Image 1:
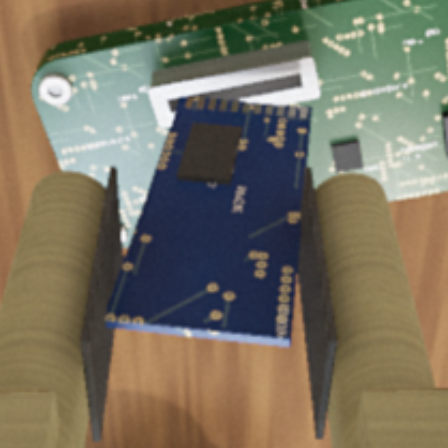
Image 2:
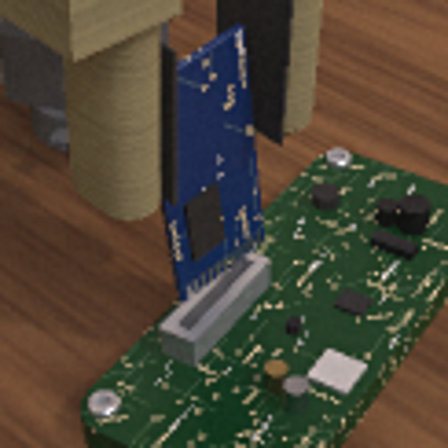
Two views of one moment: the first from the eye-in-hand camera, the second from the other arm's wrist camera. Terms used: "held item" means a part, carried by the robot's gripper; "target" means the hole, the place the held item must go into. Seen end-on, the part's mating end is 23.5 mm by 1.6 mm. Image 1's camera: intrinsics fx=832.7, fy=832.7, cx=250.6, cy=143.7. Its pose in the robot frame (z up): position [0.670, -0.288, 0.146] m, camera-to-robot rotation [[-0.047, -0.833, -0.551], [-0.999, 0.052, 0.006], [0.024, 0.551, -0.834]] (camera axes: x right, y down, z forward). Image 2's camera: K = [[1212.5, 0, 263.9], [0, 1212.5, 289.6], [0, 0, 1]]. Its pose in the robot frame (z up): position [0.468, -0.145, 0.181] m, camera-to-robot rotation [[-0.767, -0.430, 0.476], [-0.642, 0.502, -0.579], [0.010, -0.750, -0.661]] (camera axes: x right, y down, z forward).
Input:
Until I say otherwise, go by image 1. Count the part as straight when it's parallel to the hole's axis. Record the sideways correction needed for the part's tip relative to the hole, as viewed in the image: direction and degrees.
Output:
Left, 8°

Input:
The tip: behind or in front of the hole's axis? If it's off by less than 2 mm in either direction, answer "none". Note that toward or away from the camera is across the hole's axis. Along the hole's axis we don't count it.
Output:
none

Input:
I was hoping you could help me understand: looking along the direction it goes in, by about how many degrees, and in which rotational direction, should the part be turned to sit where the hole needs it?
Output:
14° counterclockwise

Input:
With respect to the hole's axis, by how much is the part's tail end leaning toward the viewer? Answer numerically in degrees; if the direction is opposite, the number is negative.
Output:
-1
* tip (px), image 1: (246, 104)
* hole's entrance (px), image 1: (234, 93)
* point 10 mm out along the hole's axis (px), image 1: (235, 122)
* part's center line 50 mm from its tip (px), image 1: (201, 308)
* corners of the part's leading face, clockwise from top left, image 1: (180, 94), (312, 106), (311, 113), (180, 102)
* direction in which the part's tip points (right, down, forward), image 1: [0.11, -0.56, 0.82]
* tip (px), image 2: (222, 270)
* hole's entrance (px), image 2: (216, 292)
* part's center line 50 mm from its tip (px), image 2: (195, 75)
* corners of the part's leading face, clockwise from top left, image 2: (177, 300), (259, 237), (264, 241), (183, 304)
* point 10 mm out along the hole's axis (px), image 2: (216, 254)
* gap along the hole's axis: 4.5 mm
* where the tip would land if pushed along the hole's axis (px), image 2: (222, 286)
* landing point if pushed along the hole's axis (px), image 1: (245, 91)
